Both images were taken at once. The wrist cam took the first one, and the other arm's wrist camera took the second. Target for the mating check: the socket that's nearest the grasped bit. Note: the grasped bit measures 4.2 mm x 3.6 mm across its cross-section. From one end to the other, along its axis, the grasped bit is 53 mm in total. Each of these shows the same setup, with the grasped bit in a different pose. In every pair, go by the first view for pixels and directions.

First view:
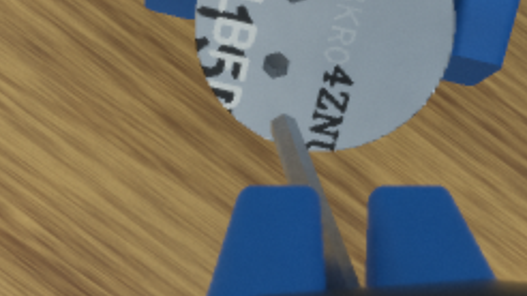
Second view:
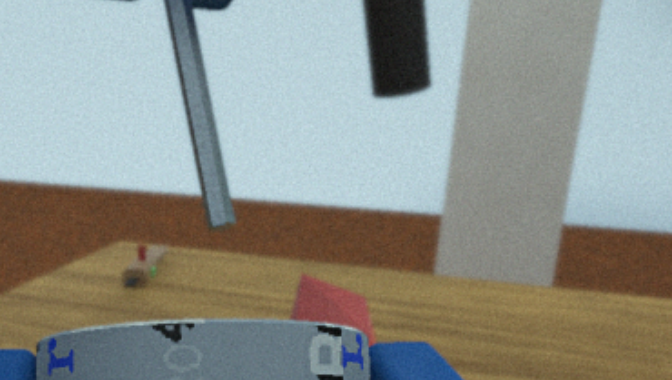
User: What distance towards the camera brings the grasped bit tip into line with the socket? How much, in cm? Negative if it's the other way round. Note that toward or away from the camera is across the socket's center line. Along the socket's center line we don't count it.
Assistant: 0.34
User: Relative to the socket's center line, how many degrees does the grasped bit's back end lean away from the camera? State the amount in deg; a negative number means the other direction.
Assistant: 2.1
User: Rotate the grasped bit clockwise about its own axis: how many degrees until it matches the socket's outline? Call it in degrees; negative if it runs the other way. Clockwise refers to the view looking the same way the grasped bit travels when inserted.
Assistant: 14.1
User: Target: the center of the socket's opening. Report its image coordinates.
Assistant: (276, 65)

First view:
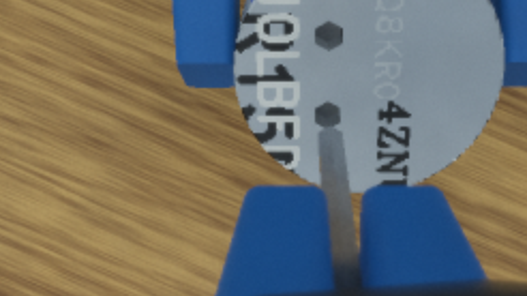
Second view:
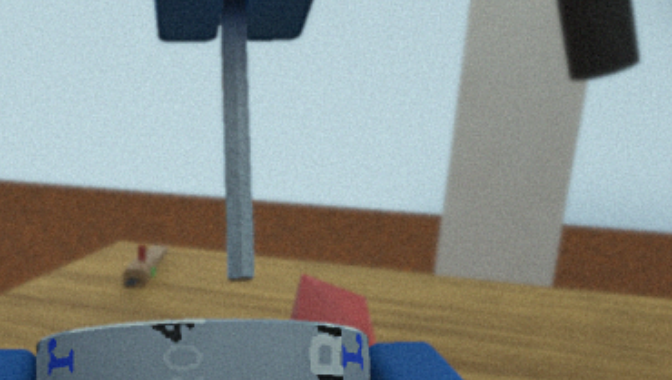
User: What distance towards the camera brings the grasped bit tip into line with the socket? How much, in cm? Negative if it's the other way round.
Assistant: 0.00
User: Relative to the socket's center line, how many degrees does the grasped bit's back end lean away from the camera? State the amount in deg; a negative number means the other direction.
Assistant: 0.0
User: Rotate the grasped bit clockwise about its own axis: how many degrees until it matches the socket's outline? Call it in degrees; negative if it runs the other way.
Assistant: 0.0
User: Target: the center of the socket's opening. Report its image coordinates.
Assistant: (327, 115)

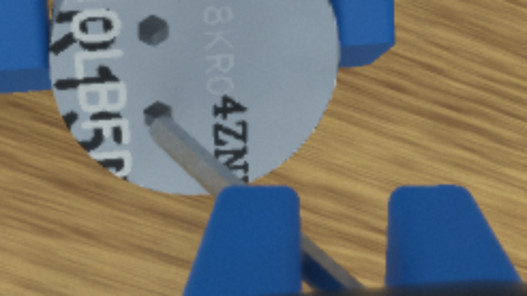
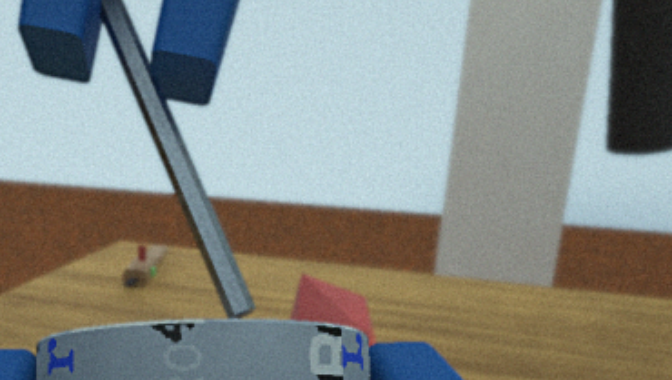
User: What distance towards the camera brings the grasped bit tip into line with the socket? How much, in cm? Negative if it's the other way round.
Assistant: 0.00
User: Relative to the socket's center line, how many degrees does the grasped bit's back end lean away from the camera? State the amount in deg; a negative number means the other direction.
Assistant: 7.5
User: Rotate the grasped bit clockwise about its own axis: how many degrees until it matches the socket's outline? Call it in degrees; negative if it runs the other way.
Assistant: 21.7
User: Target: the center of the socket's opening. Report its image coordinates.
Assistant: (158, 116)

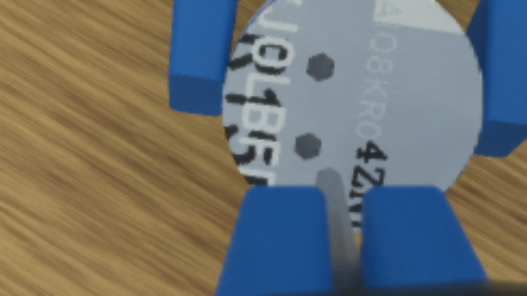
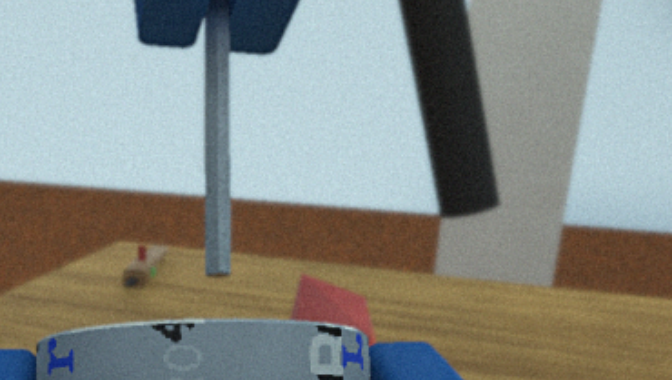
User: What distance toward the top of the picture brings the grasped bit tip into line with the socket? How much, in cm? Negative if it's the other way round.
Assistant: 0.27
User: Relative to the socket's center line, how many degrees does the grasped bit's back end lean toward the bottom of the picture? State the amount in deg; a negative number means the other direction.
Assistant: -0.2
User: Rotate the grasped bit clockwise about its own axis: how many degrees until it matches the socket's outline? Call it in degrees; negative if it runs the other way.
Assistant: -1.7
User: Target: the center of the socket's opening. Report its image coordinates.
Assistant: (307, 146)
